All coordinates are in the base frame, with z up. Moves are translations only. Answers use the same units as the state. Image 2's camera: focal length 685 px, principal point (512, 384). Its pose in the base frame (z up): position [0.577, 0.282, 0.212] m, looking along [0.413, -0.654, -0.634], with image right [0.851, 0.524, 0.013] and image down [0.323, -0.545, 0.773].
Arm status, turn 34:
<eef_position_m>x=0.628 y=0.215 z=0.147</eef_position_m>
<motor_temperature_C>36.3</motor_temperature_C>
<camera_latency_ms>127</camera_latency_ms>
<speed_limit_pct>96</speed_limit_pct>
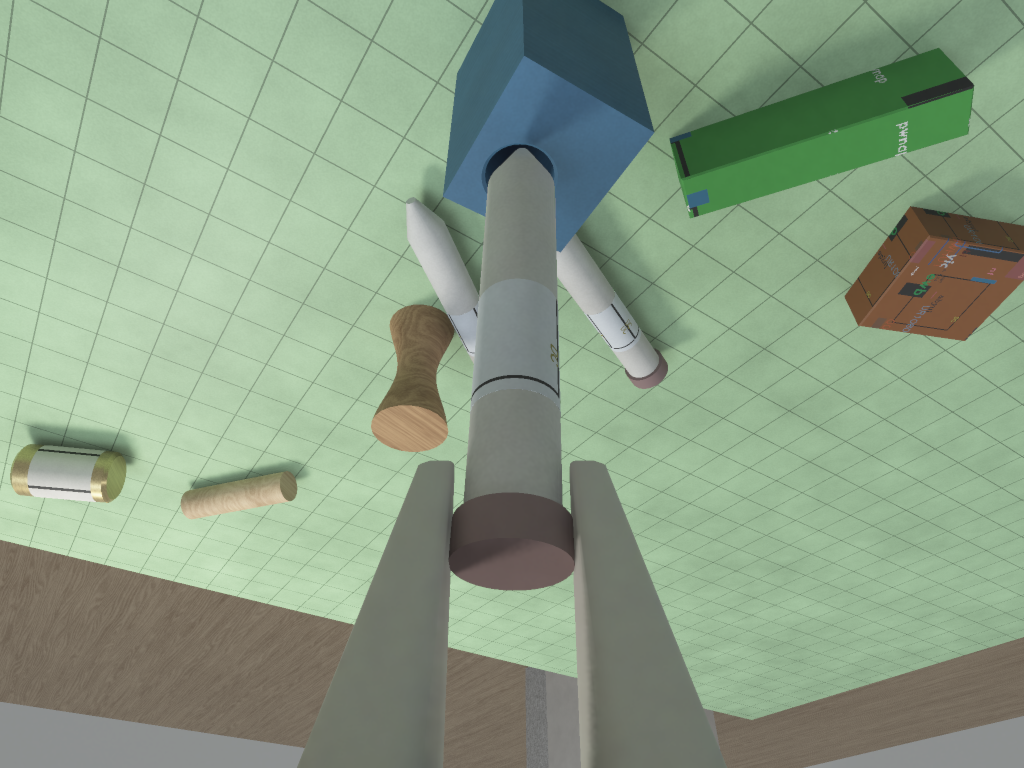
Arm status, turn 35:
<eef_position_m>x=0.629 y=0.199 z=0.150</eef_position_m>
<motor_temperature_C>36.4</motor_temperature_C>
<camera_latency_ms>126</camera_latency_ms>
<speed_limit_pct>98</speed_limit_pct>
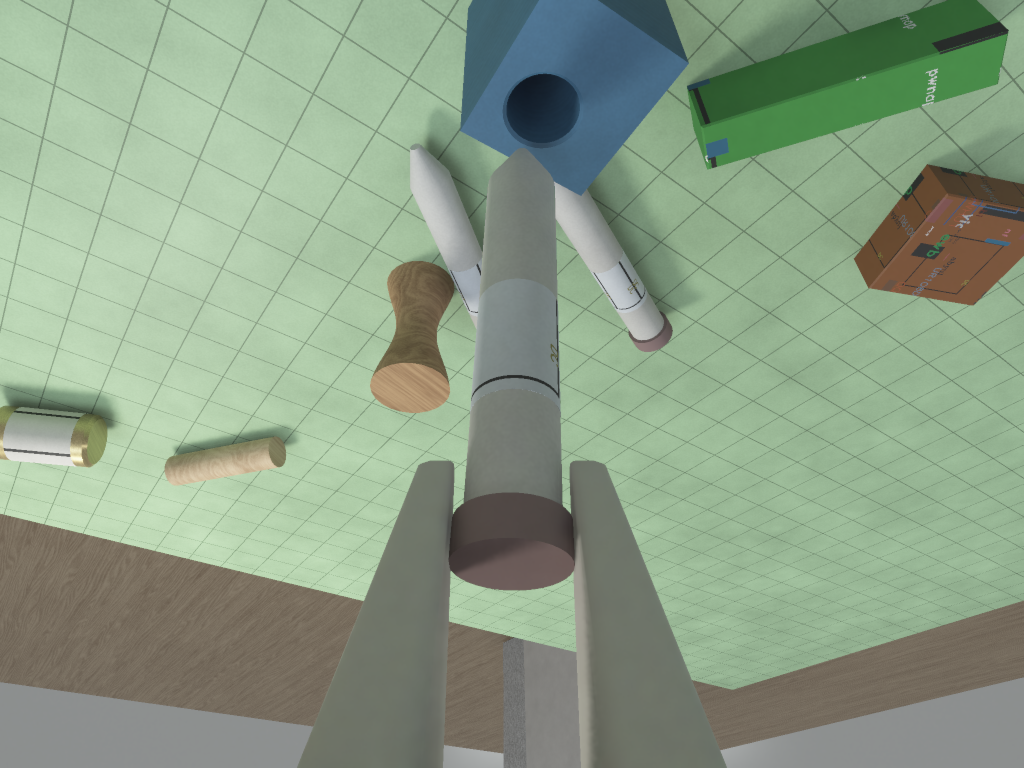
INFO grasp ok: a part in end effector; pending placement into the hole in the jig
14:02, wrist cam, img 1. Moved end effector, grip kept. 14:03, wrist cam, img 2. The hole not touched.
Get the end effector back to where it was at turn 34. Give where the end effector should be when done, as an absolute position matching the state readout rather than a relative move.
x=0.628 y=0.215 z=0.147
